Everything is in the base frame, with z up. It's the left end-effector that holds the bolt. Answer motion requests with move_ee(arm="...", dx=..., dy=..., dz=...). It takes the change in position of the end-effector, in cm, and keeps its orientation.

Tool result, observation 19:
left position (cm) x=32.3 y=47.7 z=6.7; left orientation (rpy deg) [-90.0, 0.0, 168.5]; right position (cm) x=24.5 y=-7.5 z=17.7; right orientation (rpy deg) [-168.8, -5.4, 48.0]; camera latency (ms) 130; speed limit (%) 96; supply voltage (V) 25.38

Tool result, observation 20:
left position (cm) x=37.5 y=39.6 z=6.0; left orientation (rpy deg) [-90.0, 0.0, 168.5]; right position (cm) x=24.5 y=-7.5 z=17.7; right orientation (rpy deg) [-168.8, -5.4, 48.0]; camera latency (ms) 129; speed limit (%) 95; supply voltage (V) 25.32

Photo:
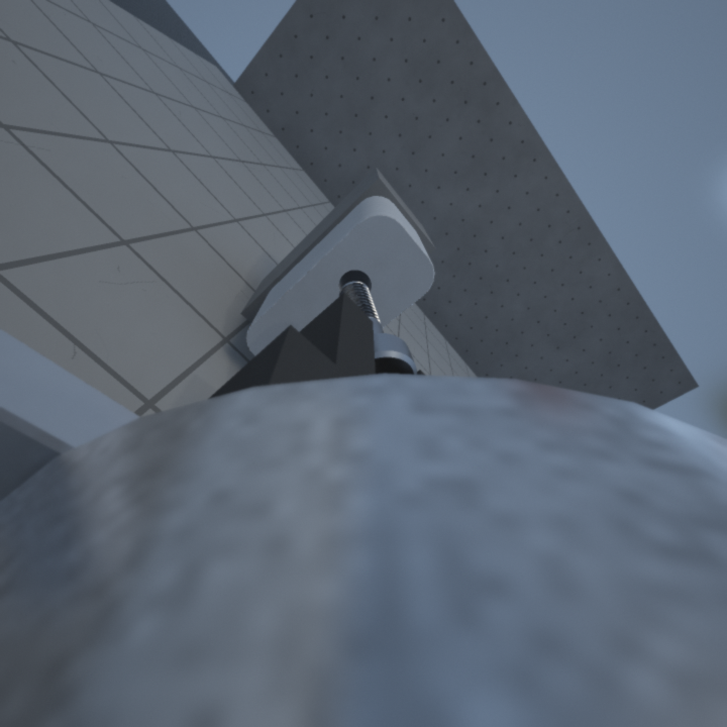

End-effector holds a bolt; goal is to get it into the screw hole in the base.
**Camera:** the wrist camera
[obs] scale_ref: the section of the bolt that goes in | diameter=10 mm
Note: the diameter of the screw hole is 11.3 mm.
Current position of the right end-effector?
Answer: x=24.5 y=-7.5 z=17.7
